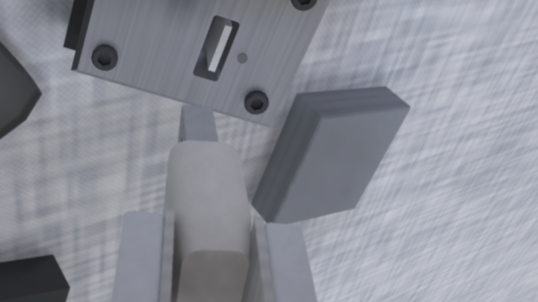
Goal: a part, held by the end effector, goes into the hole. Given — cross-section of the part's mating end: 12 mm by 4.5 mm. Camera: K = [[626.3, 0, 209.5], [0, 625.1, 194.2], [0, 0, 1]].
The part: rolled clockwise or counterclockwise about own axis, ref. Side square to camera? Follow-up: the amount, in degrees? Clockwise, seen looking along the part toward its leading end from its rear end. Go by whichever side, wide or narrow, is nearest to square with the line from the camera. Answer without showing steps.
clockwise, 12°

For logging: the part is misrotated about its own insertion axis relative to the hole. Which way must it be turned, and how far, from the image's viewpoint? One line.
clockwise 13 degrees

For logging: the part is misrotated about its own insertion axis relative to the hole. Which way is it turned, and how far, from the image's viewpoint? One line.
counterclockwise 13 degrees

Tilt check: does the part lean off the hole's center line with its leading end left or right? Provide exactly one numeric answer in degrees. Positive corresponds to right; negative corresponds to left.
-2

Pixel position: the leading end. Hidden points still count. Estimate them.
(192, 140)

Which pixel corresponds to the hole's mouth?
(215, 49)

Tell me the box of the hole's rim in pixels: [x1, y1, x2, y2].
[191, 14, 240, 82]

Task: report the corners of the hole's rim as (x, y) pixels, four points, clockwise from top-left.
(214, 14), (240, 23), (217, 82), (191, 74)

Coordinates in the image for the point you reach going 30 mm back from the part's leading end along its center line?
(209, 287)

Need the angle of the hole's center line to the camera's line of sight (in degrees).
25°

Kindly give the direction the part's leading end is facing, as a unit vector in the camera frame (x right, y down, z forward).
[-0.08, -0.62, 0.78]

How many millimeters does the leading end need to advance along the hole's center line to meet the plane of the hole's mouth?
31.5 mm

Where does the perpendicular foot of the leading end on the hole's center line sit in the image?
(227, 138)

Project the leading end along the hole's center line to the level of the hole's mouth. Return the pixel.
(188, 50)

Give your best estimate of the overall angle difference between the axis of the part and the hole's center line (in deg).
2°
